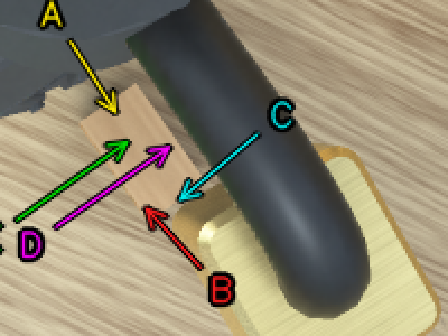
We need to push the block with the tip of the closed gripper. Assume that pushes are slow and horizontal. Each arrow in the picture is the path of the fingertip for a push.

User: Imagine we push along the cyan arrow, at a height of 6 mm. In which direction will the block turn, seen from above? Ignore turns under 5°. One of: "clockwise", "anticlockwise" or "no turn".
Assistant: clockwise
